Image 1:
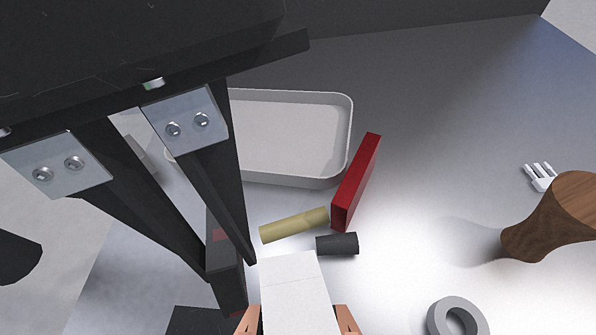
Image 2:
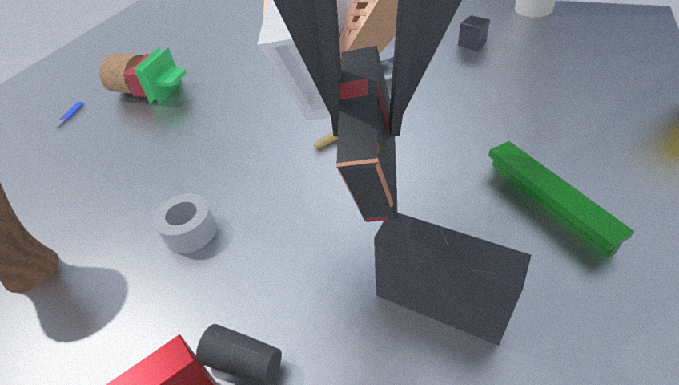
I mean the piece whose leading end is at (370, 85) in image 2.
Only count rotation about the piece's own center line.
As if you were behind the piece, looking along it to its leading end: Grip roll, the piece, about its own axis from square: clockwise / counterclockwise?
Counterclockwise
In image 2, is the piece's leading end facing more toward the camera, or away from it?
Away
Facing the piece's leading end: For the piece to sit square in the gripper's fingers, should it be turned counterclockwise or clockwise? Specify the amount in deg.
Counterclockwise, 12°
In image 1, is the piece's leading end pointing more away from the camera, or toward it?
Toward
